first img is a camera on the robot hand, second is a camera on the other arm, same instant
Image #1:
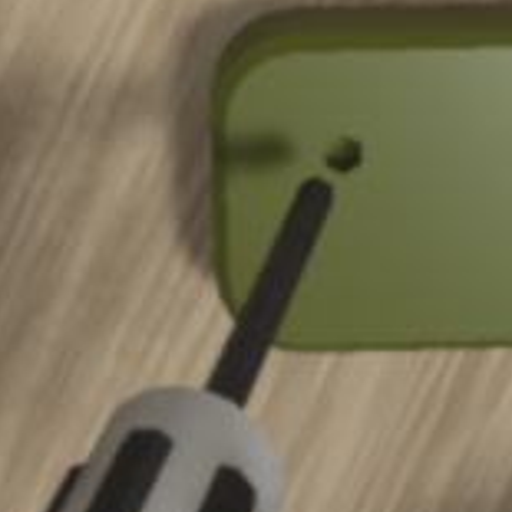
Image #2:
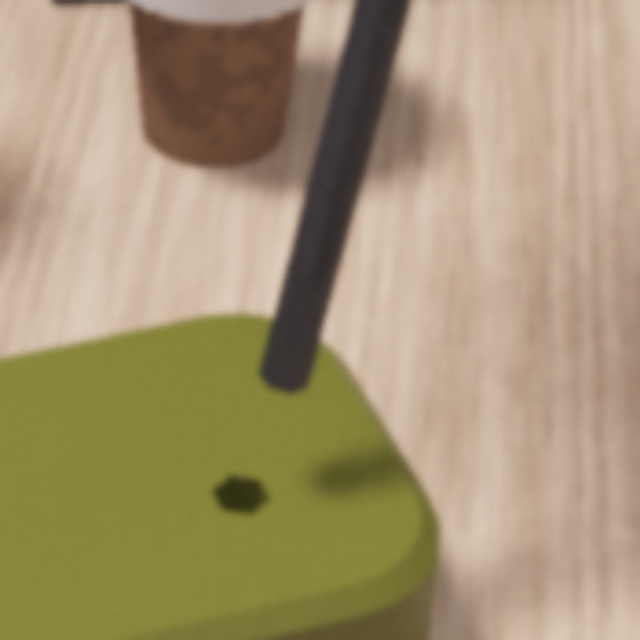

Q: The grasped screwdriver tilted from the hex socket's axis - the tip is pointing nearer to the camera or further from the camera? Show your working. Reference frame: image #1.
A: Tip at [317, 191]
50 mm back along its center line: [183, 488]
If it were straight, that would be at [349, 392]
The difference has a component of 79.3 px further from the camera
At about 12.08 px/mm, that's 79.3 / 12.08 = 6.6 mm
Its tail end leans asin(6.6 / 50) = 8° that way, so its tip points nearer to the camera
Answer: Nearer
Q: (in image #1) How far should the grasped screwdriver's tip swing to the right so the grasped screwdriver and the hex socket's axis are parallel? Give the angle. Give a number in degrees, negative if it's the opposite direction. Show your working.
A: Tip at [317, 191]
50 mm back along its center line: [183, 488]
If it were straight, that would be at [349, 392]
The difference has a component of 183.8 px to the left
At about 12.4 px/mm, that's 183.8 / 12.4 = 14.8 mm
Its tail end leans asin(14.8 / 50) = 17° that way, so its tip points to the right
Answer: -17
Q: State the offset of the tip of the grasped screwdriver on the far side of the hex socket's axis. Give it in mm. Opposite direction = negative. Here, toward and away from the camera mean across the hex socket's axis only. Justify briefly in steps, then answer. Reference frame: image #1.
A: Image #1: tip at [317, 191], hex socket at [342, 154]
Image #2: tip at [282, 383], hex socket at [241, 495]
Let g be the gap along the axis, d the offset away from image #1's camera, and s the offset to the right in image #1
s ≈ -3.5 mm
In image #1 it looks 3.3 mm out along the axis: 0.3 g + 0.95 d + 0.03 s = 3.3
In image #2 it looks 8.8 mm out along the axis: 0.72 g + 0.59 d - 0.36 s = 8.8
Solving: g = 10.2 mm, d = 0.4 mm
Answer: 0.4
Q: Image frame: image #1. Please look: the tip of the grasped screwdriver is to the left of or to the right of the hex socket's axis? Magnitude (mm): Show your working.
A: Tip at [317, 191], hex socket at [342, 154]
Gap along the axis ≈ 10.1 mm
Pushed straight in, it lands at [313, 162]
Its miss has a component of 30.6 px to the left
Scale that way ≈ 8.85 px/mm
Offset = 30.6 / 8.85 = 3.5 mm
Answer: Left, 3.5 mm
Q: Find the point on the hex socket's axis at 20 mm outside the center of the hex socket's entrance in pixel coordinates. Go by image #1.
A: [355, 213]
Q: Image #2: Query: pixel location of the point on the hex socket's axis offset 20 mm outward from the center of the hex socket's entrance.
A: [249, 301]
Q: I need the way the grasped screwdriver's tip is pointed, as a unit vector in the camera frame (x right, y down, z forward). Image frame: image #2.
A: [-0.18, 0.89, 0.42]
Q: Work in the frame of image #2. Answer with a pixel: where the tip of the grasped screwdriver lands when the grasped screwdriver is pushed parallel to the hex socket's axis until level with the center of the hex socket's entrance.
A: [276, 478]
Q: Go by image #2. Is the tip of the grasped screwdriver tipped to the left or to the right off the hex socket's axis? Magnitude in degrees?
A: Left, 10°
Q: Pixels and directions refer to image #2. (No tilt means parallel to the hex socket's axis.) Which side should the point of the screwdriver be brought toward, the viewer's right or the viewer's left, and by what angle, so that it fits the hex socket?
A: The viewer's right, 10°
